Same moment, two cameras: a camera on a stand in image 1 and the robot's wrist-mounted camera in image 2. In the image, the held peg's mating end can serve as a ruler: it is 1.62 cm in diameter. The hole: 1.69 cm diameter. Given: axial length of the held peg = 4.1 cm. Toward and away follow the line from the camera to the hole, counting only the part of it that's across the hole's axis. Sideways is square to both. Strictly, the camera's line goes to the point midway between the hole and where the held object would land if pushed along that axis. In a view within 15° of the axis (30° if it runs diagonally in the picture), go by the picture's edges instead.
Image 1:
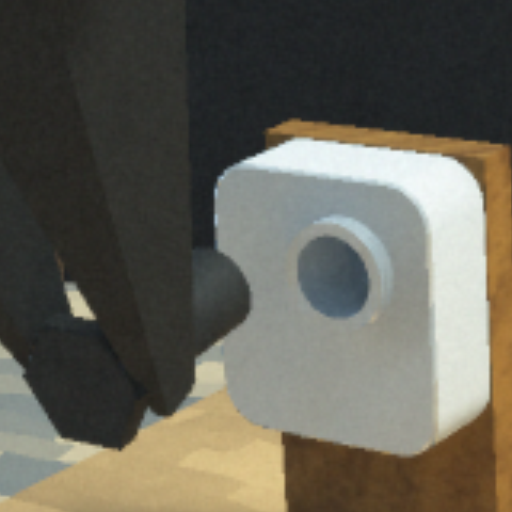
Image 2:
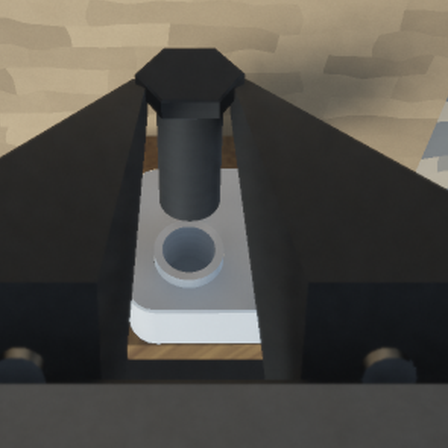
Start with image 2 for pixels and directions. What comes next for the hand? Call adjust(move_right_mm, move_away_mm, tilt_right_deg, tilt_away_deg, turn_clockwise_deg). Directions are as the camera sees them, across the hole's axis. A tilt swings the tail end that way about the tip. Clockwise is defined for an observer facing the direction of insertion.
adjust(-0.2, 9.4, 0, -8, 0)
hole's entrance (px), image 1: [332, 277]
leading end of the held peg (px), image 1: [214, 288]
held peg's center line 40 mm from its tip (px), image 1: [82, 386]
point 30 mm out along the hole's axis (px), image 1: [244, 323]
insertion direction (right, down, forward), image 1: [0.56, -0.23, 0.79]
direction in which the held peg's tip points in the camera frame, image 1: [0.55, -0.37, 0.75]
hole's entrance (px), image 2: [188, 248]
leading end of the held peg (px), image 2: [189, 199]
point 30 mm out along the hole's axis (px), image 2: [189, 190]
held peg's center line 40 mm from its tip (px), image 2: [189, 75]
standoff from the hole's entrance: 38.4 mm
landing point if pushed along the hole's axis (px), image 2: [189, 275]
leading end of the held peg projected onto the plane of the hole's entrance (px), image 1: [330, 231]
